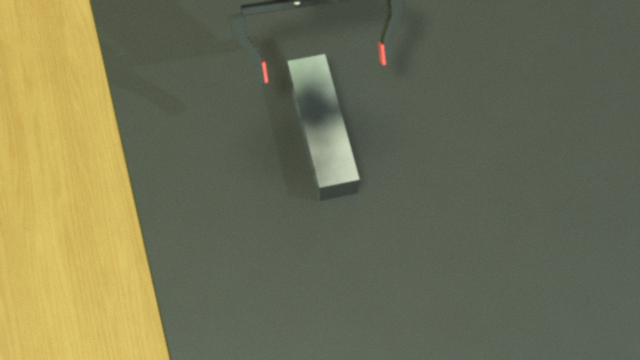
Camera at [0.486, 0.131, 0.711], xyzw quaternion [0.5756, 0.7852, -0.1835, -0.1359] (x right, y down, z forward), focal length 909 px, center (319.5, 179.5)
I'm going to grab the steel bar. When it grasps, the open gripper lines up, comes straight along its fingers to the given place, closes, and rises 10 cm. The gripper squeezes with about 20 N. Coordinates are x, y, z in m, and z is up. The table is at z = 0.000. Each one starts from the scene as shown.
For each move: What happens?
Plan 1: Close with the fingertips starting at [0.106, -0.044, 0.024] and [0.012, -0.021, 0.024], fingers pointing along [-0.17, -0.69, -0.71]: It slips out as the fingers close.
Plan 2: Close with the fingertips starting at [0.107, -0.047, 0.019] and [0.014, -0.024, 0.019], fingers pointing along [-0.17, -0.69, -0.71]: It slips out as the fingers close.
